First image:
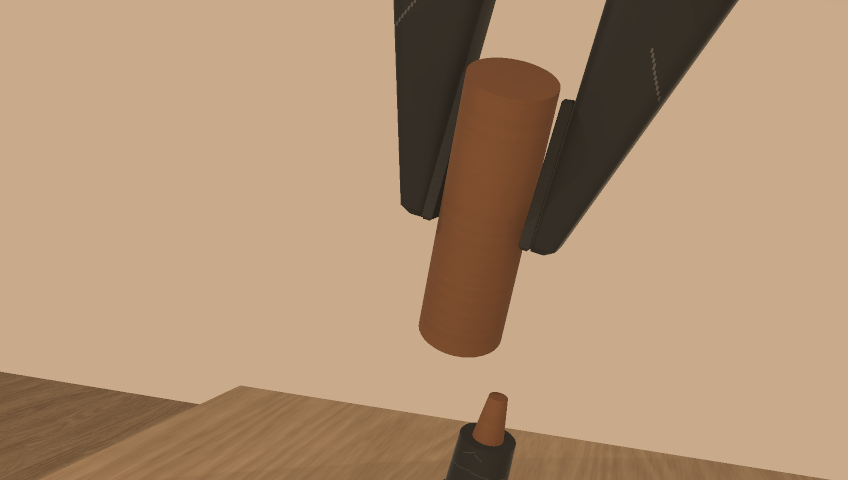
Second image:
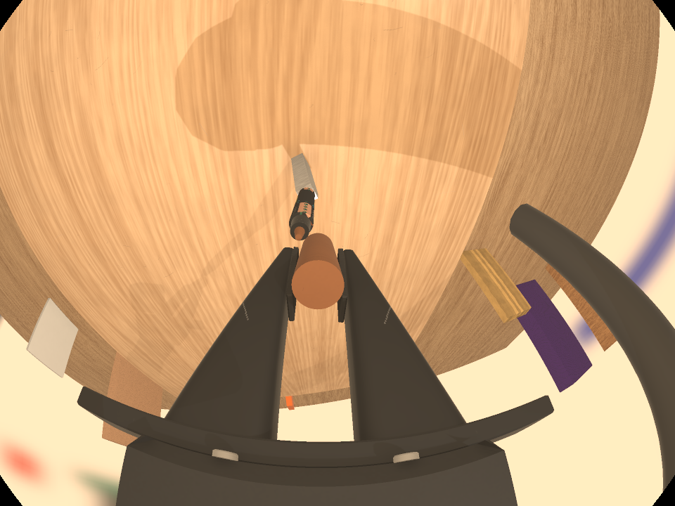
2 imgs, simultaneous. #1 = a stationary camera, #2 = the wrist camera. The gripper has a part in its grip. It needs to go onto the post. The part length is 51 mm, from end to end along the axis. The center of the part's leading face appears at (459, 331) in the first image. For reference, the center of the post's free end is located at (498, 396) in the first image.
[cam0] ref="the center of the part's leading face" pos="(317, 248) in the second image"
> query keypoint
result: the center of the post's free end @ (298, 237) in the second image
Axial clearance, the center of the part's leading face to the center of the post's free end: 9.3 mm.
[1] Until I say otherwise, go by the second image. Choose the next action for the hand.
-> Swing the part's rear end 12° away from the camera, pivoting on its leading end. Shift the part 10.1 mm left and 1.1 mm towards the camera. Then slide it straight on.
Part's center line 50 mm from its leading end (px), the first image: (512, 85)
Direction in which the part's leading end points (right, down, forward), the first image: [-0.15, 0.83, 0.54]
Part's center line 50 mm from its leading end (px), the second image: (317, 284)
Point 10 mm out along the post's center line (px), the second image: (297, 245)
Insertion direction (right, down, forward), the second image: [-0.07, -0.43, 0.90]
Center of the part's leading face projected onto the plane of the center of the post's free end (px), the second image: (317, 241)
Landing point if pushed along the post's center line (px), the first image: (449, 376)
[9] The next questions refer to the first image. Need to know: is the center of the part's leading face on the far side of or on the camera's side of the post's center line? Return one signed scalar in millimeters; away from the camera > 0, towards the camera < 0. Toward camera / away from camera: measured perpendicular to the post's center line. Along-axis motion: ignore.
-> +3.0
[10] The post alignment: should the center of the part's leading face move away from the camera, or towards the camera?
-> Towards
